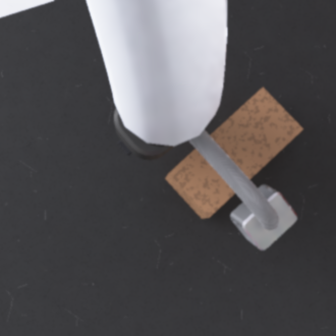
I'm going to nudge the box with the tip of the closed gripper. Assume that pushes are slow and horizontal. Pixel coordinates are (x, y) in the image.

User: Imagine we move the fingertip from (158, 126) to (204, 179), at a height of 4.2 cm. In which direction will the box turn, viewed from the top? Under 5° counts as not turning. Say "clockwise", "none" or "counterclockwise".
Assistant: counterclockwise
